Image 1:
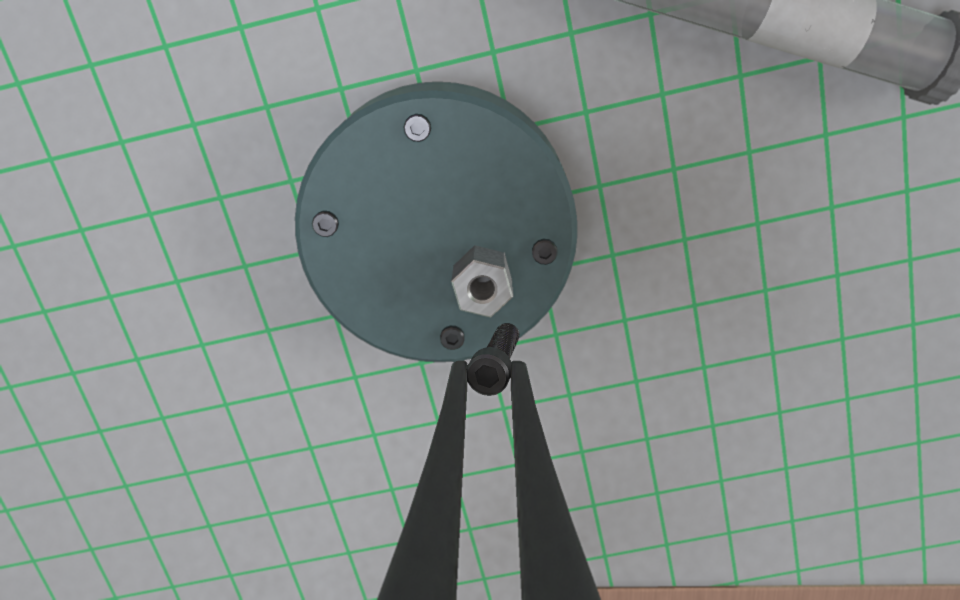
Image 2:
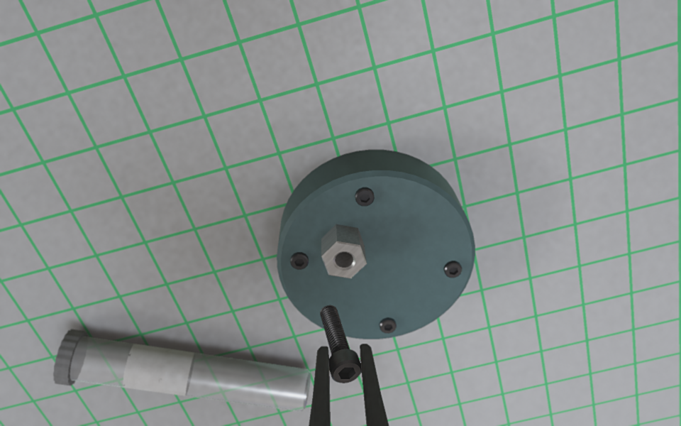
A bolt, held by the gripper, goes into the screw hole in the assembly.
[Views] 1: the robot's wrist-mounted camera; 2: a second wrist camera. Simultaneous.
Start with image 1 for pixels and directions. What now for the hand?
Tilt the bolt's tail end 10° right and 5° away from the camera, pivoting on its leading end. Move the bolt 5 mm left. Then slide it straight in.
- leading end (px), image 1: (507, 334)
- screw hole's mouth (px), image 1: (482, 289)
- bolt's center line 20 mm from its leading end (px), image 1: (489, 370)
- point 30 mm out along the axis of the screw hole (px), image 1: (481, 344)
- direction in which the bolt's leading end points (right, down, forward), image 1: [0.18, -0.28, 0.94]
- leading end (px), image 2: (328, 311)
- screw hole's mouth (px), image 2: (344, 260)
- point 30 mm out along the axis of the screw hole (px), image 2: (348, 321)
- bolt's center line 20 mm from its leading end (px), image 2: (344, 365)
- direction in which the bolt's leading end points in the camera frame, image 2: [-0.22, -0.51, 0.83]
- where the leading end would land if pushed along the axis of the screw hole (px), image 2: (327, 262)
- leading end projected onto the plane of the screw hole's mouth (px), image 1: (505, 289)
